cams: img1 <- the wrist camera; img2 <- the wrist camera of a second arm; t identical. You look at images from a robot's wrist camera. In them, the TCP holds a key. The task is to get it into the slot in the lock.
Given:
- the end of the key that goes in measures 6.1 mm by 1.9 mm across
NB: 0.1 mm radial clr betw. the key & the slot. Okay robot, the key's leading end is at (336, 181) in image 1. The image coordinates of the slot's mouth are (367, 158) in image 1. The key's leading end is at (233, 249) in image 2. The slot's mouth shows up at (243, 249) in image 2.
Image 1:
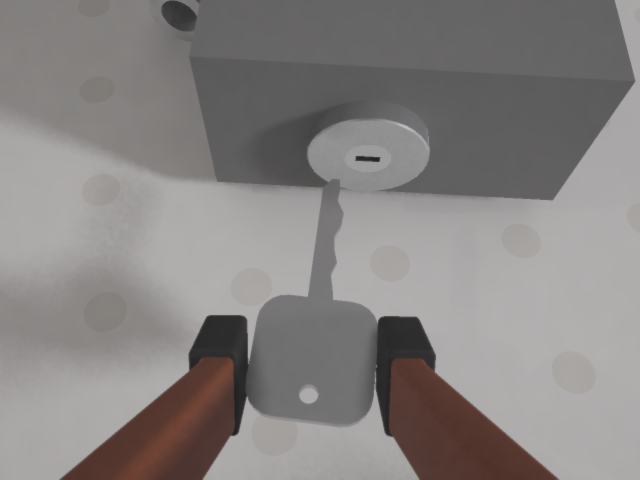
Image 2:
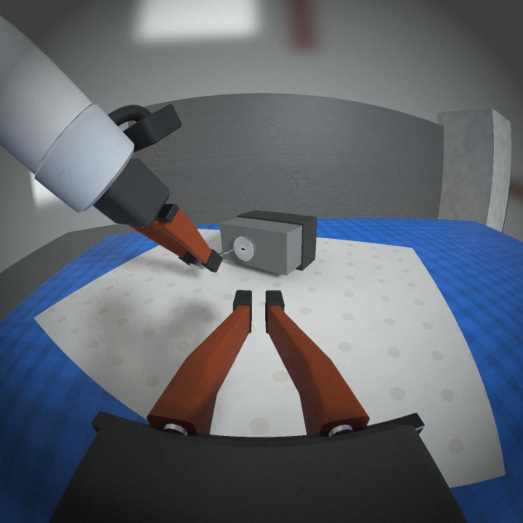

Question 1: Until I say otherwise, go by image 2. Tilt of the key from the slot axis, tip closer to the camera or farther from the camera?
Closer

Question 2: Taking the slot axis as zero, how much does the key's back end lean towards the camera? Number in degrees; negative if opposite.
-4

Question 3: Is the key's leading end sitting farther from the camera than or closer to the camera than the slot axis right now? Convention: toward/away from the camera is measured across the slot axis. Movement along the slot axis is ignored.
Farther

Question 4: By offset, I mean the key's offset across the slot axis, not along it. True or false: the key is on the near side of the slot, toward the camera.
False

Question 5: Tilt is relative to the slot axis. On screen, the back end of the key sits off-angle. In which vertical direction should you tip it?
Down

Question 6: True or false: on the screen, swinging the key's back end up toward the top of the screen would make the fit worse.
True

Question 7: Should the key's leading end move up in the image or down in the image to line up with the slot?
Down

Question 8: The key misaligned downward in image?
No

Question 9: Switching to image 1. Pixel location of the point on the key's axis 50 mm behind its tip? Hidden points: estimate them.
(311, 376)

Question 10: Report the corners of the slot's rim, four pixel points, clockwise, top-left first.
(355, 155), (380, 156), (379, 162), (355, 160)

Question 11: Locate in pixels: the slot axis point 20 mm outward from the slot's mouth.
(366, 225)

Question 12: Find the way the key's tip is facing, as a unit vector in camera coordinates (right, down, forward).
[0.12, -0.88, 0.46]

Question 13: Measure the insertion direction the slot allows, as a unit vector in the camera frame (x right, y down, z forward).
[0.05, -0.88, 0.47]

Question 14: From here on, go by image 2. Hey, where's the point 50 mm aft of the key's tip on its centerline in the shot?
(201, 262)

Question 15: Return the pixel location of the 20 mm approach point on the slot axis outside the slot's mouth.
(232, 254)

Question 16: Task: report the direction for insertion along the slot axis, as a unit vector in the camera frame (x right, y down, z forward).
[0.57, -0.35, 0.75]

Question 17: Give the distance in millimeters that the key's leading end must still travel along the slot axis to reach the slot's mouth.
9 mm

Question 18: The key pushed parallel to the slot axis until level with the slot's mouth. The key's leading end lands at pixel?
(238, 246)

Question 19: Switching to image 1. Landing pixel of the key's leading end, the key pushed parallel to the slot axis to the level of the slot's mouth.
(337, 153)

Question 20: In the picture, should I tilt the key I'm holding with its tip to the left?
Yes
